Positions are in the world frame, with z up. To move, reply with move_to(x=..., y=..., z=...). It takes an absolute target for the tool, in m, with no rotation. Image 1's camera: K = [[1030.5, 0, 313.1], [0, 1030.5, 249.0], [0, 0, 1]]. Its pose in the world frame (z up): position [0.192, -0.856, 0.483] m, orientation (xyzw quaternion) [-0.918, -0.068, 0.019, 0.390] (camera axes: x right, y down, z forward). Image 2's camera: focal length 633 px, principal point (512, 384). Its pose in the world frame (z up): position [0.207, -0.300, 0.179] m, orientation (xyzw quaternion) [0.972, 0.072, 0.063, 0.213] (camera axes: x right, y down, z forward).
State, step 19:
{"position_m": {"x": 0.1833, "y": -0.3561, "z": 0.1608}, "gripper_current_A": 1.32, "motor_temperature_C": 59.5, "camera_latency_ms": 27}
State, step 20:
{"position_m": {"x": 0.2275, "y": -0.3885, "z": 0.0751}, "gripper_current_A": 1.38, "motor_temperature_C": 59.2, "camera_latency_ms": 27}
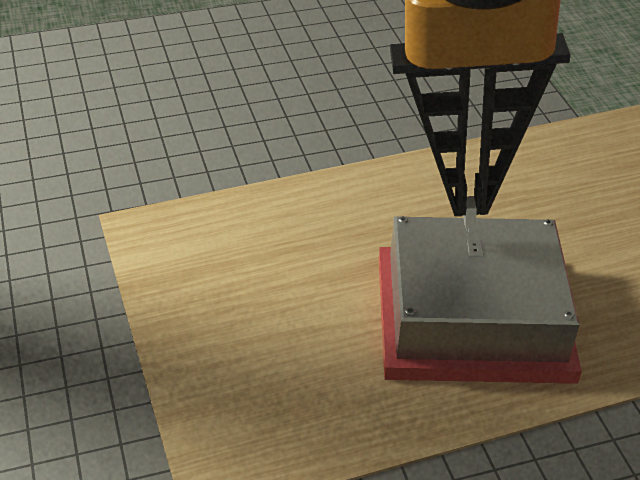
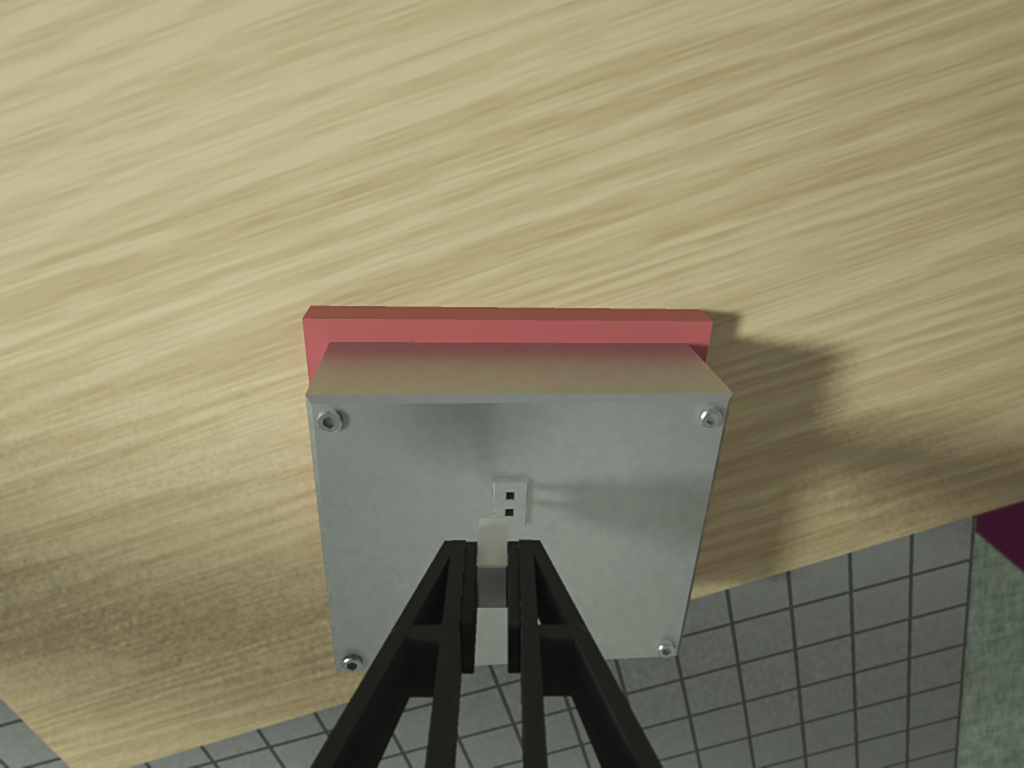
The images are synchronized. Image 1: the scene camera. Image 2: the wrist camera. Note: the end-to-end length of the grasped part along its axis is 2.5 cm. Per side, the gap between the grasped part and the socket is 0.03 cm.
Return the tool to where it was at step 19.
move_to(x=0.1833, y=-0.3561, z=0.1608)
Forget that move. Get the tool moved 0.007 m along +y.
move_to(x=0.2275, y=-0.3815, z=0.0751)
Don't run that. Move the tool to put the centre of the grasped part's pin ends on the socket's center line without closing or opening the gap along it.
move_to(x=0.2327, y=-0.3915, z=0.0751)
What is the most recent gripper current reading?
1.38 A
